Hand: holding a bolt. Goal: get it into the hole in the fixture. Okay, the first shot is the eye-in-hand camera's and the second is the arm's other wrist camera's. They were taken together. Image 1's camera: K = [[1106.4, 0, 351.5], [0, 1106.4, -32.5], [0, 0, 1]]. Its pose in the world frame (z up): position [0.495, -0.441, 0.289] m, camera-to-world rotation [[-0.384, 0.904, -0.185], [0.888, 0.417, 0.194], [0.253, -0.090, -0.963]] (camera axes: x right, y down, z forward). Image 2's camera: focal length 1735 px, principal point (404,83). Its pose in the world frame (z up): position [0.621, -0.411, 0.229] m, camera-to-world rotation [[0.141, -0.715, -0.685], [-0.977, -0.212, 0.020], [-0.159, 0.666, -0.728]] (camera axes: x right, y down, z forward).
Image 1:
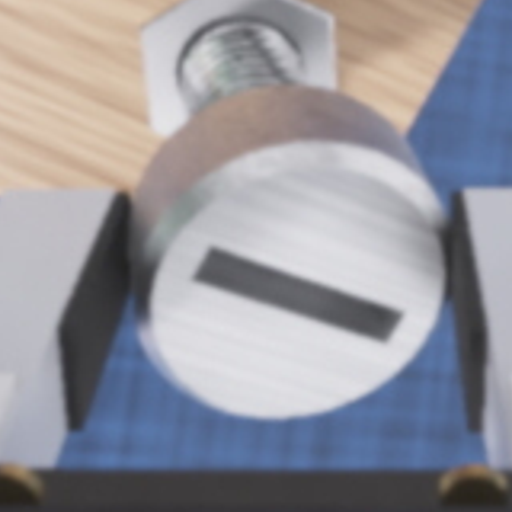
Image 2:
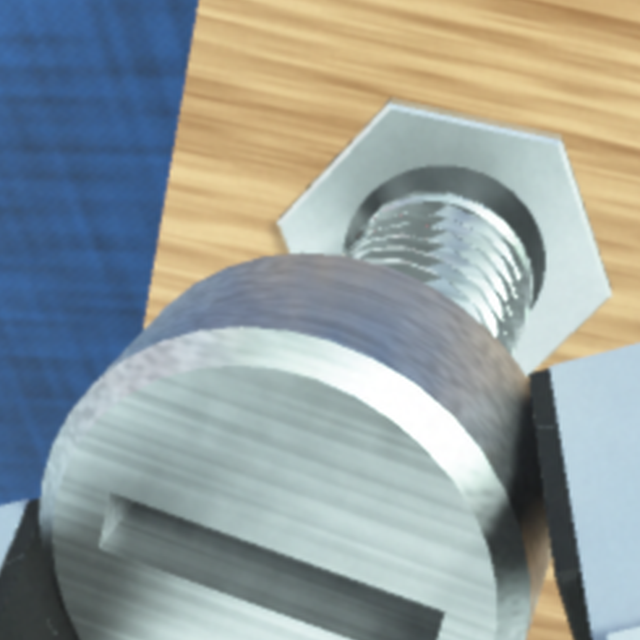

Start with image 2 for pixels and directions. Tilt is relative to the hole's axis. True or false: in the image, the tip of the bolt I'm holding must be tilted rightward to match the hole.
False

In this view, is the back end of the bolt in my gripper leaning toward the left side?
Yes

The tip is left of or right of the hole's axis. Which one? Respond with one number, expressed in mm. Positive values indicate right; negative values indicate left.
0.2

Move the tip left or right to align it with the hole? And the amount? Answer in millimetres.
0.2 mm left

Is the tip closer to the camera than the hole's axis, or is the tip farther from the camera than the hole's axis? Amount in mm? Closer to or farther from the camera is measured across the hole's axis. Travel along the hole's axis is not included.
0.8 mm farther

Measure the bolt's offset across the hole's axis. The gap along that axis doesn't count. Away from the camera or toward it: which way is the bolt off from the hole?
away

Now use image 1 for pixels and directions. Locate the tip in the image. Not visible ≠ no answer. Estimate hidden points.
(240,77)

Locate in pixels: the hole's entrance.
(240,74)

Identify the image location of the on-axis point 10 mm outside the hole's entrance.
(238,100)

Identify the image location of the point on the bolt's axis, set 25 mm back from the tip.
(262,154)

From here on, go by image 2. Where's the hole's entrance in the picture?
(443,261)

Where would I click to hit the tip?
(442,278)

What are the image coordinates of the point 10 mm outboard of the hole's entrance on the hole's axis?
(437,300)

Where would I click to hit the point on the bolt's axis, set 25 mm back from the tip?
(381,384)

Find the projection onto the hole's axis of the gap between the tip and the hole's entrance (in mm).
2.6

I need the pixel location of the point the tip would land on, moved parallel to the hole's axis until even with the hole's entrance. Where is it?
(444,268)

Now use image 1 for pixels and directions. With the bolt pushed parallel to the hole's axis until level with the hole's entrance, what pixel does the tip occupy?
(241,70)
